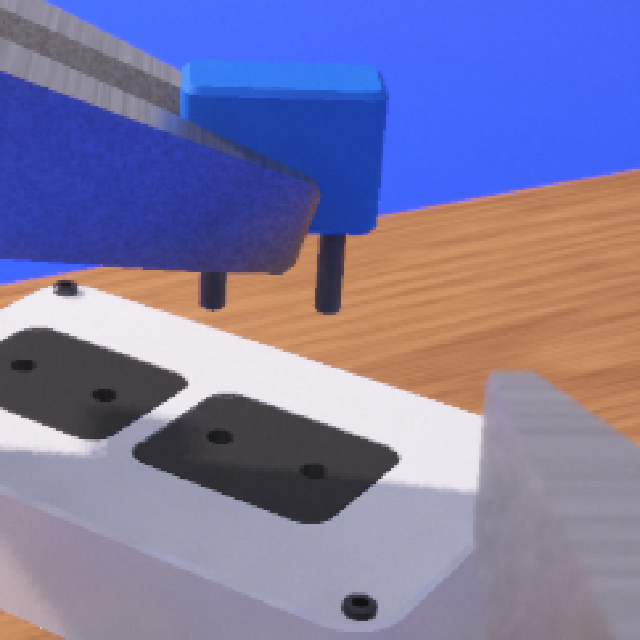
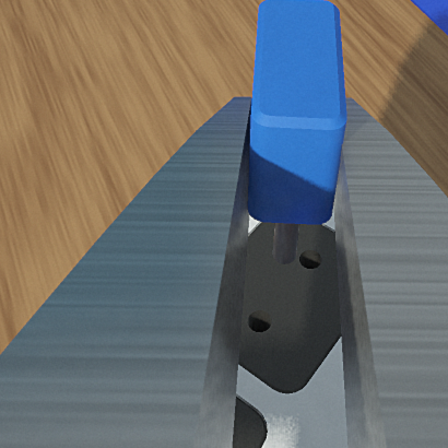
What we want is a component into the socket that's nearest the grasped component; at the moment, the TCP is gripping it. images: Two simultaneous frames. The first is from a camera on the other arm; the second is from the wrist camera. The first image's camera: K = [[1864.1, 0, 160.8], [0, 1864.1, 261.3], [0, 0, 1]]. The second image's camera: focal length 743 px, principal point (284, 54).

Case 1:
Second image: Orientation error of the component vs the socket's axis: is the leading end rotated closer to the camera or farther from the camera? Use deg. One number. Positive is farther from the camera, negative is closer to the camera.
0
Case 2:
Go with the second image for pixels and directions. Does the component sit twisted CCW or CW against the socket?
It sits twisted 35° CCW.
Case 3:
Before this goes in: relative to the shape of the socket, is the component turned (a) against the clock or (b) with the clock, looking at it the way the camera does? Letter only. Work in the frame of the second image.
a
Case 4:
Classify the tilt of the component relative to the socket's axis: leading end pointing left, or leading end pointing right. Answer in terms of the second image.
Left
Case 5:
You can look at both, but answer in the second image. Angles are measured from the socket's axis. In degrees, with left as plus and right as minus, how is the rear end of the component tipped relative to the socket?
-2°
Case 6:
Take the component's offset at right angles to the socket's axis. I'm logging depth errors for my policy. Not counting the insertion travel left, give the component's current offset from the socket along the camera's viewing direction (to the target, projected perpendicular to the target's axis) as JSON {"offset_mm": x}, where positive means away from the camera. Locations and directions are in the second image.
{"offset_mm": -0.9}
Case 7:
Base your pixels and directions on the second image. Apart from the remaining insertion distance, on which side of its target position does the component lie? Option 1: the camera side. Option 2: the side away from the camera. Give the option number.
1
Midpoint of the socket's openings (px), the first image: (266, 453)
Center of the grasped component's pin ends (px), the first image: (269, 308)
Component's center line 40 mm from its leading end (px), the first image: (284, 81)
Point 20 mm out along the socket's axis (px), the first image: (272, 349)
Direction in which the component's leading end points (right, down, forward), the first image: [-0.03, 0.90, 0.44]
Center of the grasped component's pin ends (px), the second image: (285, 214)
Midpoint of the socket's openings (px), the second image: (286, 289)
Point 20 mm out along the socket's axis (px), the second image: (287, 233)
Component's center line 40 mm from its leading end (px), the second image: (299, 57)
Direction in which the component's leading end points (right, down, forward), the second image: [-0.06, 0.77, 0.64]
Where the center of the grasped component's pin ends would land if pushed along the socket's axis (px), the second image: (283, 292)
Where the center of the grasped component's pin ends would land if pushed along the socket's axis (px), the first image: (261, 452)
